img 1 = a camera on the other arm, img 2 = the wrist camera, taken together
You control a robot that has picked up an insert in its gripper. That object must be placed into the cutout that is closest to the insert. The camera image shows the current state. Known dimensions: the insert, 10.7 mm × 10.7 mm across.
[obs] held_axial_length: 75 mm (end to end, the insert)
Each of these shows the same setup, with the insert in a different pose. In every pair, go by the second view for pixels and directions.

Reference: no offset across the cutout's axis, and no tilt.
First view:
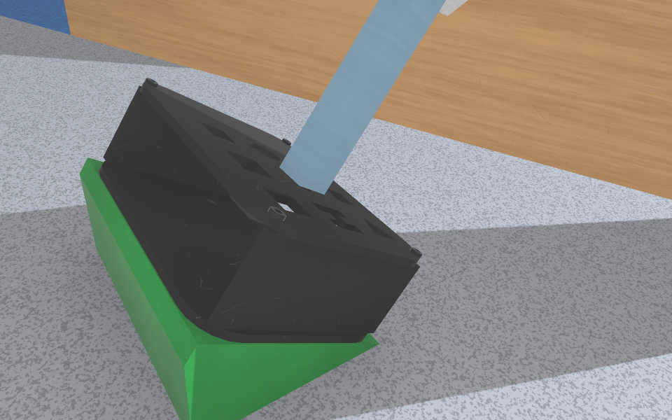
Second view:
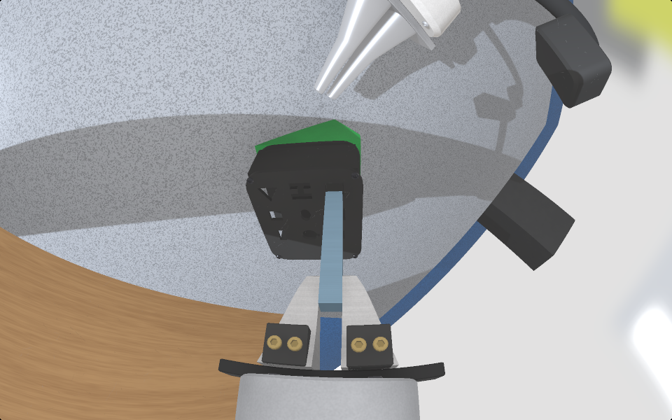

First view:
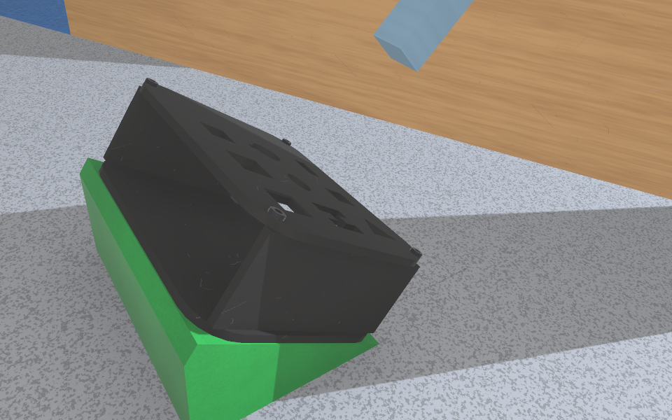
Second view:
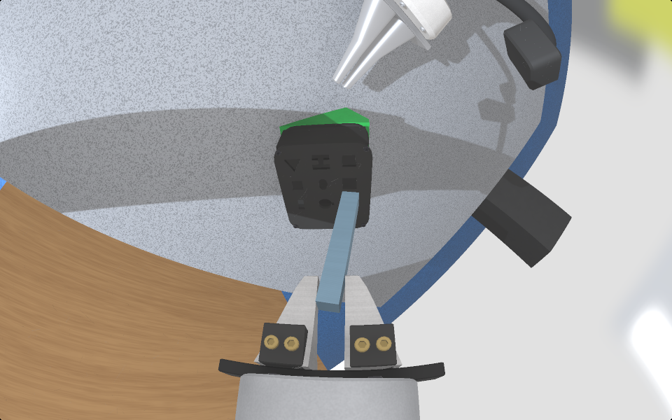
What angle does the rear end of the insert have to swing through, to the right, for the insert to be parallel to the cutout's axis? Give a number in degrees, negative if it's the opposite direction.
9
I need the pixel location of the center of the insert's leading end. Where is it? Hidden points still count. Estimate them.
[350, 198]
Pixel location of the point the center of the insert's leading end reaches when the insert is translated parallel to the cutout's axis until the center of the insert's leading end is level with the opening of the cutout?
[348, 156]
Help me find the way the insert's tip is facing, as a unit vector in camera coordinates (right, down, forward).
[0.18, -0.70, 0.69]
